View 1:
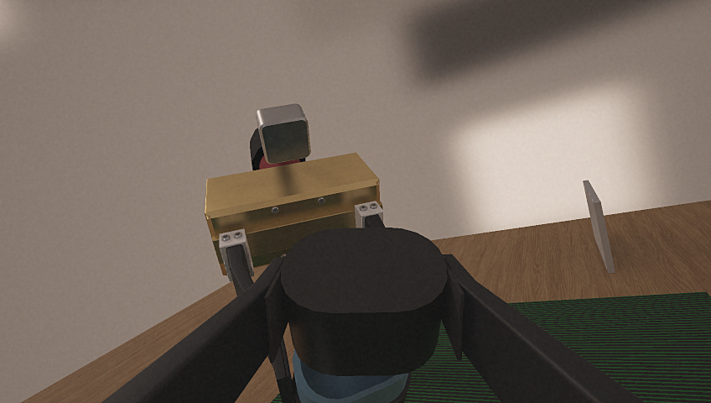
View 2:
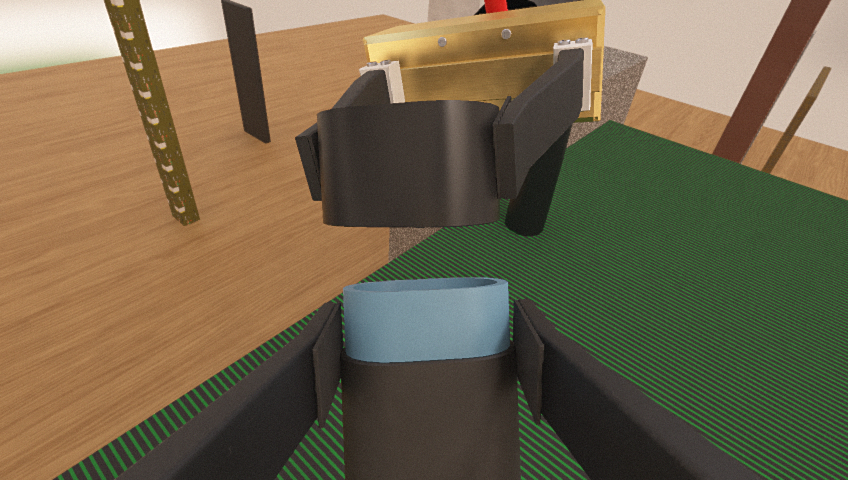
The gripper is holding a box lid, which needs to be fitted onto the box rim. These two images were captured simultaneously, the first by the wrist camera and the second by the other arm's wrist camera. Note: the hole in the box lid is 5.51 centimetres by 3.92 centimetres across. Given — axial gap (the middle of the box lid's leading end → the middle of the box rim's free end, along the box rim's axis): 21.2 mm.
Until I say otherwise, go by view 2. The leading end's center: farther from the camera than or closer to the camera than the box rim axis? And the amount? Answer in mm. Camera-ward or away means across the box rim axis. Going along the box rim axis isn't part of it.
farther, 1 mm

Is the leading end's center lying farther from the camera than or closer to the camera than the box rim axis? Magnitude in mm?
farther, 1 mm

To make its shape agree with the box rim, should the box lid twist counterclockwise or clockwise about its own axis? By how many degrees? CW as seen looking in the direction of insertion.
counterclockwise, 23.2°

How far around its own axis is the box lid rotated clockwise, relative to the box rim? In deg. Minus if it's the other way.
23.2

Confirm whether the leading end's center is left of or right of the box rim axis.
left

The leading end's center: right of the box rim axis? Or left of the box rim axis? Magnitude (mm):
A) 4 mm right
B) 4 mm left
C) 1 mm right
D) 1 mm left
B

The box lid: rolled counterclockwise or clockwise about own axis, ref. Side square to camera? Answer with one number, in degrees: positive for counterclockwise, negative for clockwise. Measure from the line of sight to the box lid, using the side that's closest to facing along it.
-19.8

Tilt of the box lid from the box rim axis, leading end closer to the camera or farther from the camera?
farther

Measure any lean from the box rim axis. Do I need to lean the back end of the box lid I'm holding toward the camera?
No.
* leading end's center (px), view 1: (364, 327)
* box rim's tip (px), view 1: (353, 352)
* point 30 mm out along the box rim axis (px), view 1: (355, 315)
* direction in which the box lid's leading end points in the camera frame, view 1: [0.03, 0.83, 0.56]
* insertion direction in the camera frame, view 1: [-0.03, 0.75, 0.66]
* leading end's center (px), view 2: (411, 220)
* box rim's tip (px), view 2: (425, 283)
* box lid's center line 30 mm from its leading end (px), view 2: (408, 127)
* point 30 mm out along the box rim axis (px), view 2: (421, 193)
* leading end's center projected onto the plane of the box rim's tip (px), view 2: (413, 284)
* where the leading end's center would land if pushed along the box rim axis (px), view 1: (362, 352)

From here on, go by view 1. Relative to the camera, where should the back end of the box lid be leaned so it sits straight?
Toward the camera
